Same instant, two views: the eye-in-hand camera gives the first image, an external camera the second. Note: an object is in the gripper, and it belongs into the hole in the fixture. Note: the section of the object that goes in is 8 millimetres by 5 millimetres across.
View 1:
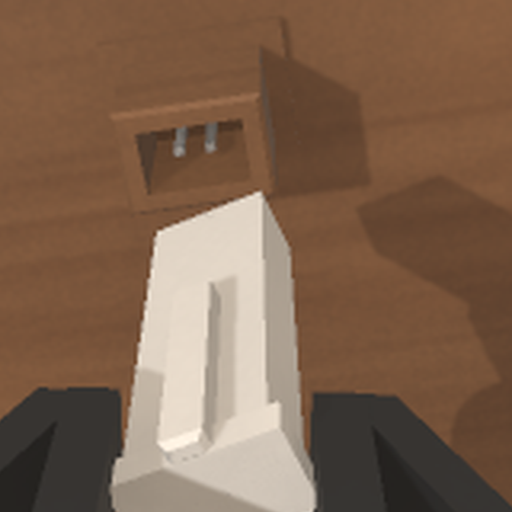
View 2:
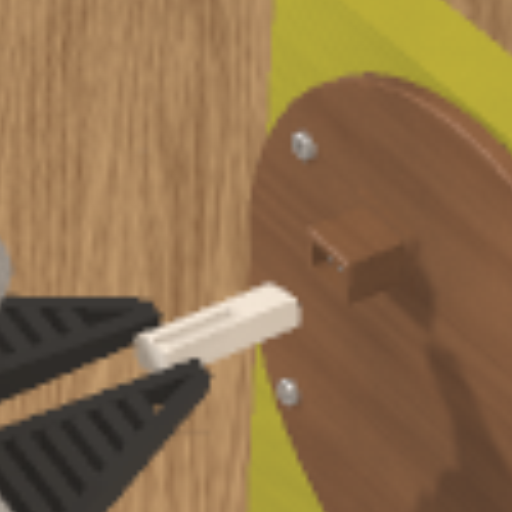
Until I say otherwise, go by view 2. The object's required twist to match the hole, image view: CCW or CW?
CW

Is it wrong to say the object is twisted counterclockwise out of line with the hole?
No

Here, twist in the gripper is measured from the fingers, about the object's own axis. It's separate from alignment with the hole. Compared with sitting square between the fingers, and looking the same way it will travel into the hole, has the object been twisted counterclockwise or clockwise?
counterclockwise

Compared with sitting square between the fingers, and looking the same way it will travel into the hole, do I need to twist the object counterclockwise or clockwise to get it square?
clockwise

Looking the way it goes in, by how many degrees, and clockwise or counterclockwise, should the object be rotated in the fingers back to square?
It should be rotated 24.8° clockwise back to square.

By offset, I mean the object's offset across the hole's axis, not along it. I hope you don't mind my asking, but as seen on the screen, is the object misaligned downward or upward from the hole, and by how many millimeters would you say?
Downward, 3.1 mm

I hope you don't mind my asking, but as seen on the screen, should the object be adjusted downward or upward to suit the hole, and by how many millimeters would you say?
Upward, 3.1 mm
